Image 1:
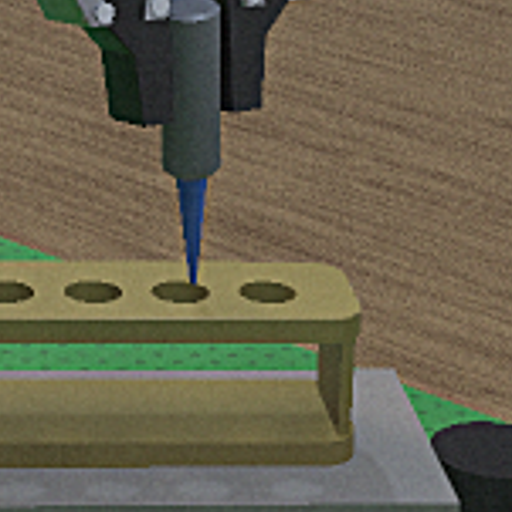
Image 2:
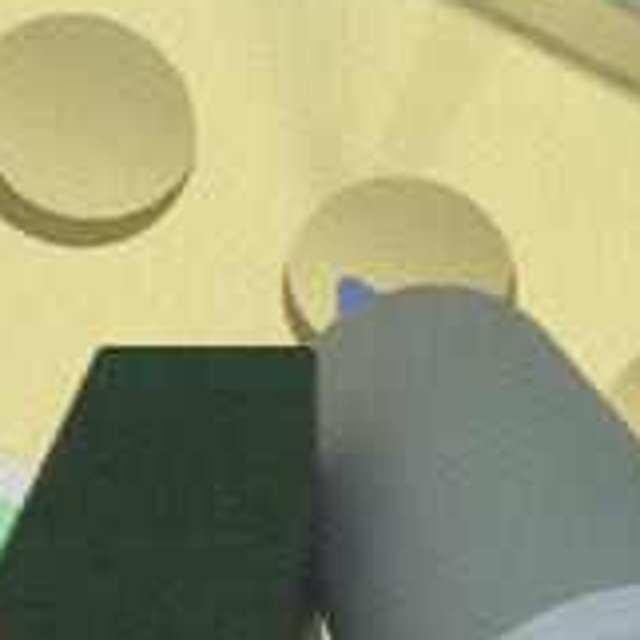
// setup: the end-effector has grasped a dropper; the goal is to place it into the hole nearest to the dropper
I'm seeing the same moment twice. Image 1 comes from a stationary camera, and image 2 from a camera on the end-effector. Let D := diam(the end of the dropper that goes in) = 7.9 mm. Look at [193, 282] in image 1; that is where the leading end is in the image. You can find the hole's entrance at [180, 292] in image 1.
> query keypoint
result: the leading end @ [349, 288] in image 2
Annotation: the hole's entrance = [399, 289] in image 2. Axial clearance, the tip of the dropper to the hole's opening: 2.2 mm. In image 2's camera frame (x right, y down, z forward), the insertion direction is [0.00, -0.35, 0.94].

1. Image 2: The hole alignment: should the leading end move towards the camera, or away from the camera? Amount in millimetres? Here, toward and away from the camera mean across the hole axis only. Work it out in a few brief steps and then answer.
Image 2: leading end at [349, 288], hole at [399, 289]
Image 1: leading end at [193, 282], hole at [180, 292]
Let g be the gap along the axis, d the offset away from image 2's camera, and s the offset to the right in image 2
s ≈ -2.9 mm
In image 2 it looks -0.1 mm out along the axis: 0.31 g + 0.95 d + 0.03 s = -0.1
In image 1 it looks 2.5 mm out along the axis: 0.93 g + 0.3 d - 0.2 s = 2.5
Solving: g = 2.3 mm, d = -0.8 mm
Answer: 0.8 mm away
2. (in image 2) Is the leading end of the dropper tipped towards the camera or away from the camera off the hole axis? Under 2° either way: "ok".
Away
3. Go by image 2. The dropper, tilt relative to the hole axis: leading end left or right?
Left
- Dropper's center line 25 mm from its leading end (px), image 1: [191, 187]
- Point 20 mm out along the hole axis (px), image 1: [184, 211]
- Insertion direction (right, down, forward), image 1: [-0.04, 0.99, 0.11]
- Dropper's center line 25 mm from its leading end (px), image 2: [411, 400]
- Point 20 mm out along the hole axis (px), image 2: [399, 412]
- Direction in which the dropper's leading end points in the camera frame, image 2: [-0.14, -0.25, 0.96]
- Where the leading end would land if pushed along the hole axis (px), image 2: [350, 277]
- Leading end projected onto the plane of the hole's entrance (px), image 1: [192, 291]
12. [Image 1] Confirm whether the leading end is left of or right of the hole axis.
Right
